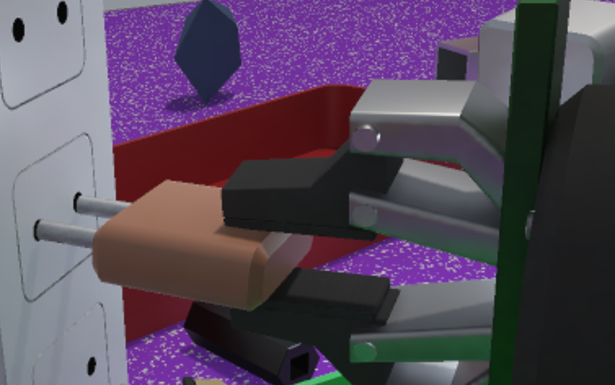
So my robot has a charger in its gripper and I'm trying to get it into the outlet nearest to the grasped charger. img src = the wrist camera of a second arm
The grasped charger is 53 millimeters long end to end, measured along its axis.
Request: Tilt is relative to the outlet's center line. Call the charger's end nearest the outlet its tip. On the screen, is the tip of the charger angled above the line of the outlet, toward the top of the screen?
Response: Yes
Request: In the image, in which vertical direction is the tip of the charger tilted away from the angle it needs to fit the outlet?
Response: Up
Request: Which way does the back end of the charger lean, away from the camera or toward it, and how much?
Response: Away from the camera, 2 degrees.
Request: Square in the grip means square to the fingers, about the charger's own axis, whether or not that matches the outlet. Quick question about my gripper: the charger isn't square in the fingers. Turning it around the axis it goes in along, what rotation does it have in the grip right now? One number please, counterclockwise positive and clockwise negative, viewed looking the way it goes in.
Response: -10°
